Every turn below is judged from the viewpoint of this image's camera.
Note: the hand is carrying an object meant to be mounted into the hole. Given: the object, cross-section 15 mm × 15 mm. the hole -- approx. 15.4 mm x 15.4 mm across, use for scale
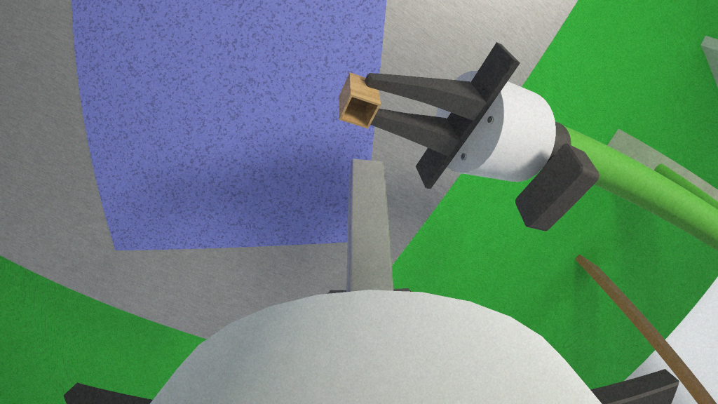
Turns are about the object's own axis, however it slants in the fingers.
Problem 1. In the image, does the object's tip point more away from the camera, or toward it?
Away
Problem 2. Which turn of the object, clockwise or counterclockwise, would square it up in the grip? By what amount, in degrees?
8° counterclockwise
